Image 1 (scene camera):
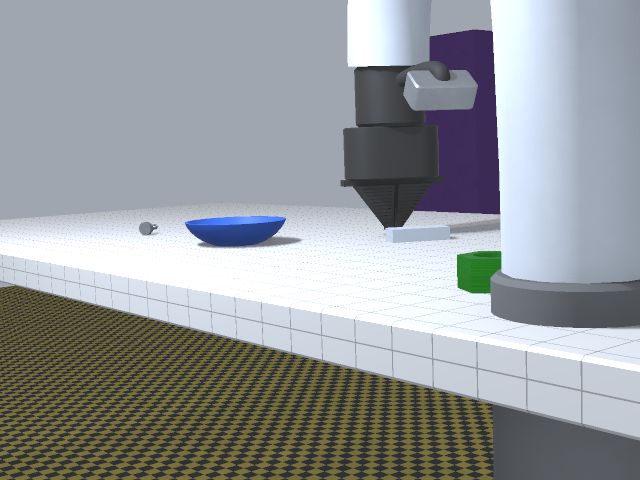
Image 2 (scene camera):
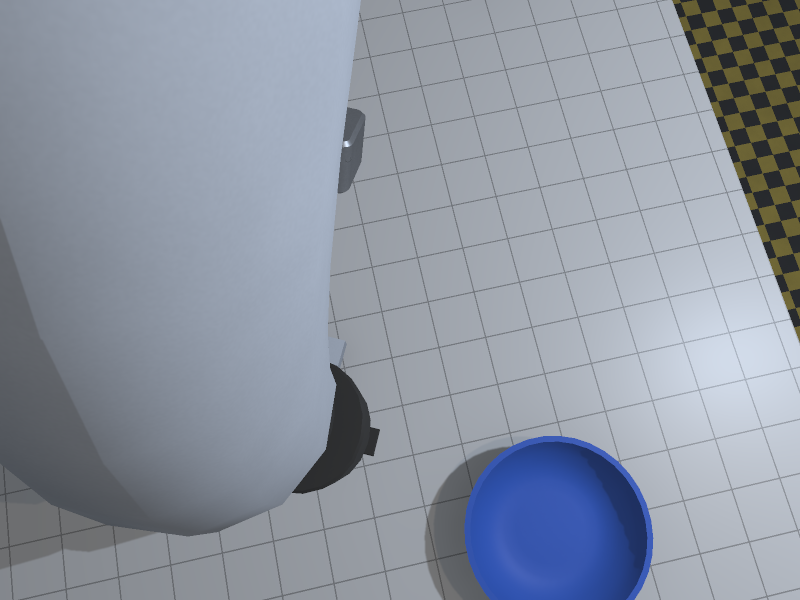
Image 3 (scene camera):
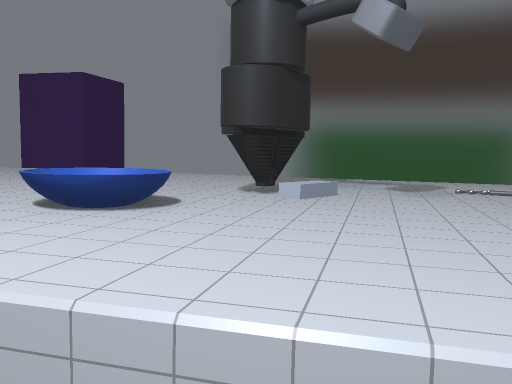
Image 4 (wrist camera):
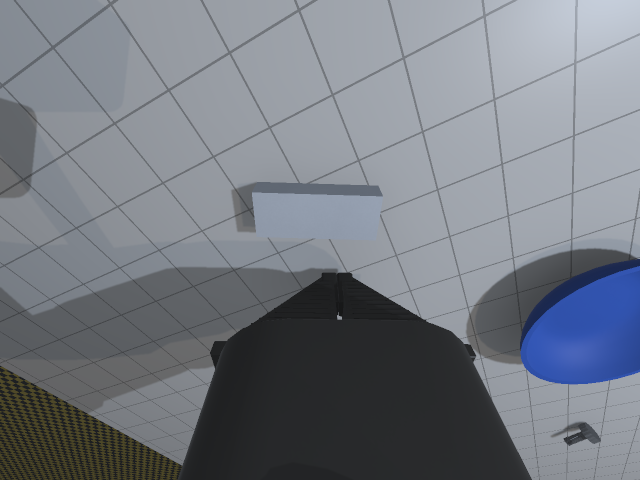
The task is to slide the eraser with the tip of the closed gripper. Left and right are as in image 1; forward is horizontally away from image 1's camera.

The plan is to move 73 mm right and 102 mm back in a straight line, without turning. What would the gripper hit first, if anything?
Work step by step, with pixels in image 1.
Path of the gripper's tip: (393, 229) to (489, 237)
Height above the table: 7 mm to 7 mm
After 25 mm, a finger hits the eraser at (402, 227).
Answer: The eraser
